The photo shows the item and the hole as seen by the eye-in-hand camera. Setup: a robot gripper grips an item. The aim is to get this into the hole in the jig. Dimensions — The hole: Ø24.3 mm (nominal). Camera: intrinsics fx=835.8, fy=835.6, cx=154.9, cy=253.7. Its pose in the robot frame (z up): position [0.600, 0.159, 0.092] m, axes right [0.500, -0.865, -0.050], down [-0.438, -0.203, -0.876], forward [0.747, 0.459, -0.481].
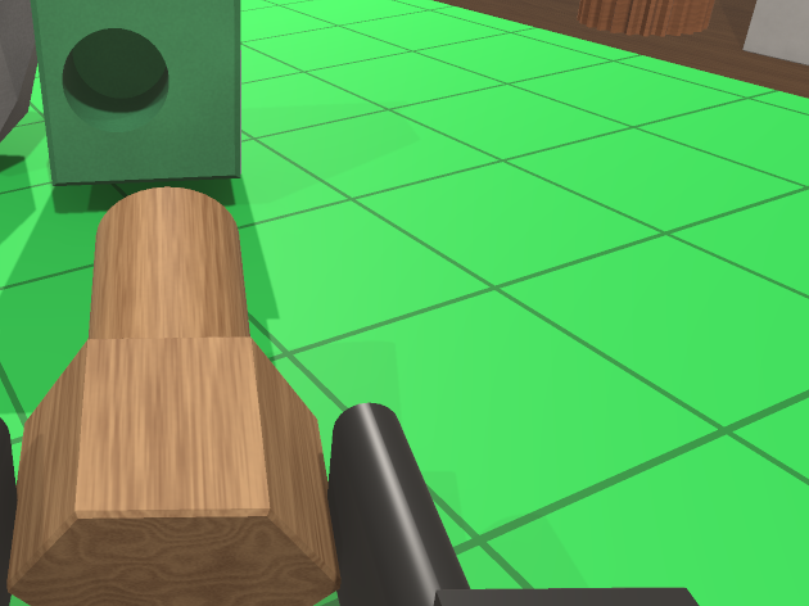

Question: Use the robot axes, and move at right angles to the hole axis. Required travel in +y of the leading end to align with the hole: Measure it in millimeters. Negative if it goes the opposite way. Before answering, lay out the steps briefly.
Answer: Move right ≈ -11.2 mm, along [0.49, -0.86, -0.13]
Move away from the camera ≈ 0.2 mm, along [-0.06, 0.11, -0.99]
y: -11.2 × -0.86 + 0.2 × 0.11 = 9.7 mm
=> +9.7
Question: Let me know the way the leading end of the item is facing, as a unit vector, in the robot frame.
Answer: [0.84, 0.47, 0.26]
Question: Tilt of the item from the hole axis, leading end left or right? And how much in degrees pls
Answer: 1° left
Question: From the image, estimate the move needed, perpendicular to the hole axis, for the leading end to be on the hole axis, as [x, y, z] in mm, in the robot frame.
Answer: [-5.5, 9.7, 1.2]
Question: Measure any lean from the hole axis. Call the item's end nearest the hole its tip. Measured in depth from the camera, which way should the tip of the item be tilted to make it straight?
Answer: Away from the camera
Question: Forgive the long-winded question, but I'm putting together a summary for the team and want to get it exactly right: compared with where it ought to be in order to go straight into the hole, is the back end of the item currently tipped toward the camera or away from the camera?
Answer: Away
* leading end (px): [167, 242]
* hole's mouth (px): [115, 81]
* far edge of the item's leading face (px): [161, 292]
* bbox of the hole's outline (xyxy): [62, 28, 168, 132]
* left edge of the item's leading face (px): [95, 239]
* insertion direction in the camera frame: [0.01, -0.48, 0.88]
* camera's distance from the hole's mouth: 19.4 cm
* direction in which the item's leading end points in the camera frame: [0.00, -0.69, 0.72]
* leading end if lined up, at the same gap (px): [91, 238]
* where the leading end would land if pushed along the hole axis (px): [164, 84]
